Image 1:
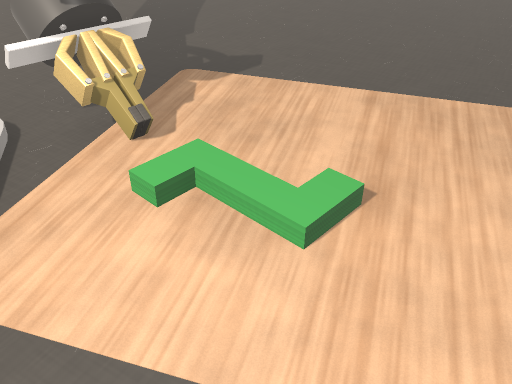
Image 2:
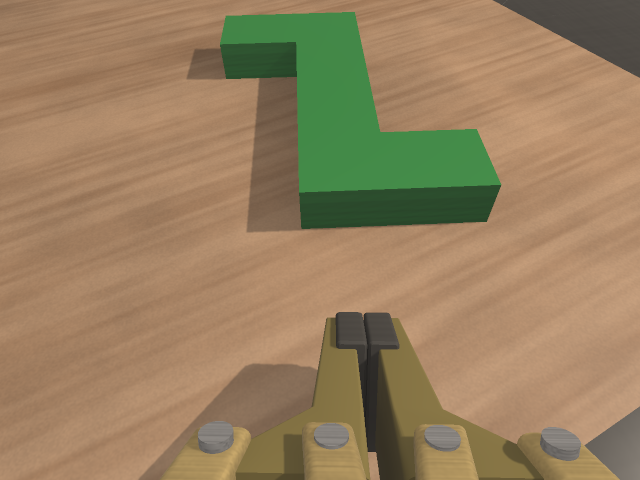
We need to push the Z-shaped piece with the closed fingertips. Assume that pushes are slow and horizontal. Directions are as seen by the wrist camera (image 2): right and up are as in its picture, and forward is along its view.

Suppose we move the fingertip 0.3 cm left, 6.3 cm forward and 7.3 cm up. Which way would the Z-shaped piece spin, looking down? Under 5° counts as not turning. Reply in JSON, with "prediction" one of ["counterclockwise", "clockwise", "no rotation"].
{"prediction": "no rotation"}

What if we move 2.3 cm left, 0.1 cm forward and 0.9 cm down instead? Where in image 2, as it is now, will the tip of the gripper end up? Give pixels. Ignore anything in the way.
(264, 399)
